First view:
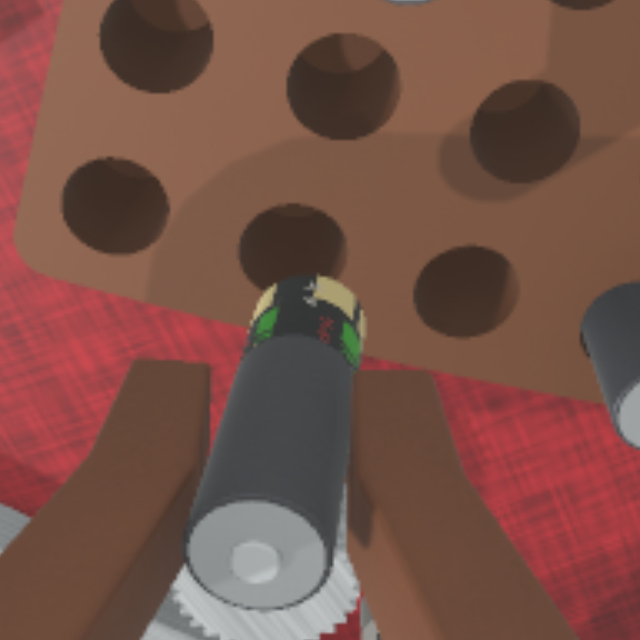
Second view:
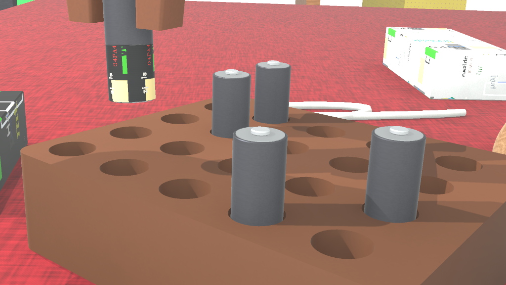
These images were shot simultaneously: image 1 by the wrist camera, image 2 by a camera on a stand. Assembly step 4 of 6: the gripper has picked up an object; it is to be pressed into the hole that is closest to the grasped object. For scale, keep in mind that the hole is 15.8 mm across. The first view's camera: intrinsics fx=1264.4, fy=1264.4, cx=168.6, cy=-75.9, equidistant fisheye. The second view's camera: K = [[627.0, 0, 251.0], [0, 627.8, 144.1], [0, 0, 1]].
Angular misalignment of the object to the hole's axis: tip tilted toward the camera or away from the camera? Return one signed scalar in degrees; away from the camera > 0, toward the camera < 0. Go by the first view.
4.4

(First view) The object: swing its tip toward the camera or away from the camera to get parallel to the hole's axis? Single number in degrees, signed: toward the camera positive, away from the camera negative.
4.4

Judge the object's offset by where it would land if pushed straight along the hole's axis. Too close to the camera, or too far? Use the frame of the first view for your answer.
Too close.

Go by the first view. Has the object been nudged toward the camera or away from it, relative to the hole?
Toward it

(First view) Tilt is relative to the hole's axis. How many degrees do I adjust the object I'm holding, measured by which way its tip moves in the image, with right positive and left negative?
-5.0°

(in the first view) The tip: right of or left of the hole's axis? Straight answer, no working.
right
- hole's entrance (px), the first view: (293, 252)
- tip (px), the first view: (309, 323)
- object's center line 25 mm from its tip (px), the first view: (287, 422)
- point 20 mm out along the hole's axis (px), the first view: (289, 324)
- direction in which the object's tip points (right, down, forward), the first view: [0.20, -0.15, 0.97]
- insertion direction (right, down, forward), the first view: [0.11, -0.23, 0.97]
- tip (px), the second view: (132, 100)
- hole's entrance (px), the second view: (124, 167)
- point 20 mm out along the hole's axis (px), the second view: (123, 106)
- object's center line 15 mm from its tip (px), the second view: (129, 50)
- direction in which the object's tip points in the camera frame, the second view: [0.01, 0.98, 0.21]
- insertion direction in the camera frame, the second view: [-0.03, 0.95, 0.31]
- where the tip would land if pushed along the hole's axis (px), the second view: (134, 167)
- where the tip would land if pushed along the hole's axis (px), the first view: (311, 244)

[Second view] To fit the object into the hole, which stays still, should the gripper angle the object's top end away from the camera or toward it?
Angle the top end 6.4 degrees toward the camera.

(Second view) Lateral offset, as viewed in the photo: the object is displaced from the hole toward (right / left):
Right

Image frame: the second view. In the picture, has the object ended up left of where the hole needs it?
No
